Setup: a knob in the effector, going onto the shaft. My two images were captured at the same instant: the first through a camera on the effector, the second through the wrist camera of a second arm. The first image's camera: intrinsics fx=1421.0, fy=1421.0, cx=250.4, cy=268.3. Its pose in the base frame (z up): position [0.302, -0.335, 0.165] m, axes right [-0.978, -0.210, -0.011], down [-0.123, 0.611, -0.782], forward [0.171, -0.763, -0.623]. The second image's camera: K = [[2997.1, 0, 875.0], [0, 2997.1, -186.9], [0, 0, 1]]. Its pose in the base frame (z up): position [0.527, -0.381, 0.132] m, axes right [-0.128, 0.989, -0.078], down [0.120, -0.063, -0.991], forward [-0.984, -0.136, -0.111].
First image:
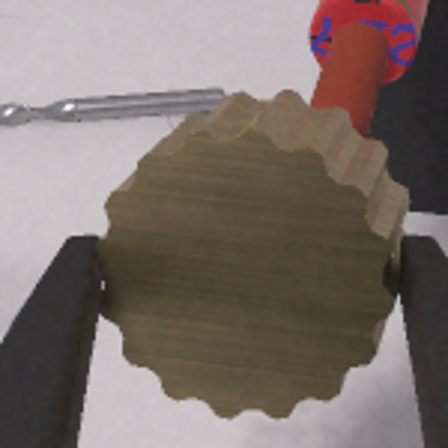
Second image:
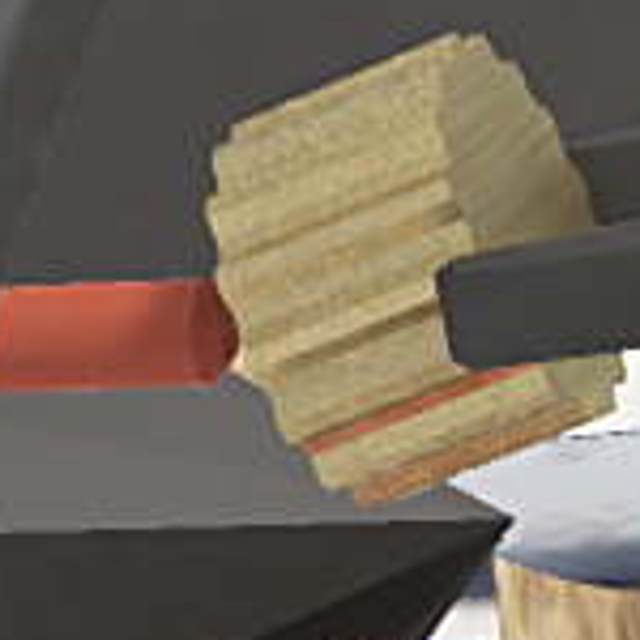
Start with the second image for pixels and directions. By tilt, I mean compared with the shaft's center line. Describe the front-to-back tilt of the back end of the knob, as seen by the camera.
Leaning toward the camera

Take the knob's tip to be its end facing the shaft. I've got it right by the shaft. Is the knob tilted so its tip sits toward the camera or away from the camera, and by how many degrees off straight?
Tip away from the camera, 5°

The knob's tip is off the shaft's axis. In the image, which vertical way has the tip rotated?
Down

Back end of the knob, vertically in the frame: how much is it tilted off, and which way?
19°, up

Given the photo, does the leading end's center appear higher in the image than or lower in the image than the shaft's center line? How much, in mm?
1 mm higher

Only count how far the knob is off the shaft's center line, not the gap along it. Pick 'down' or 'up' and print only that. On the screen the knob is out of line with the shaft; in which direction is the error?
up

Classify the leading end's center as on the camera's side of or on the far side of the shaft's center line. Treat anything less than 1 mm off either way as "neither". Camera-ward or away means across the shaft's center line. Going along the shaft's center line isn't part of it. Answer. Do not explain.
Camera's side
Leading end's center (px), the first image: [274, 224]
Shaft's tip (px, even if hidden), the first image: [312, 201]
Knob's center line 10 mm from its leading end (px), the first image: [255, 254]
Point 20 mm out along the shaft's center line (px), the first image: [277, 317]
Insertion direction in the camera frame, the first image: [0.21, -0.61, 0.76]
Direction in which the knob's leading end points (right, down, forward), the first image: [0.20, -0.32, 0.93]
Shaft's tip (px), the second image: [230, 330]
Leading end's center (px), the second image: [316, 311]
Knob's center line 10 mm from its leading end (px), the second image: [439, 261]
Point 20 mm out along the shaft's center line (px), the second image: [497, 319]
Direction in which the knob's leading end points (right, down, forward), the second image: [-0.91, 0.39, 0.16]
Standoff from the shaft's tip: 8 mm
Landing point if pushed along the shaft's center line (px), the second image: [214, 316]
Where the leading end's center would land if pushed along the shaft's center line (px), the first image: [288, 184]
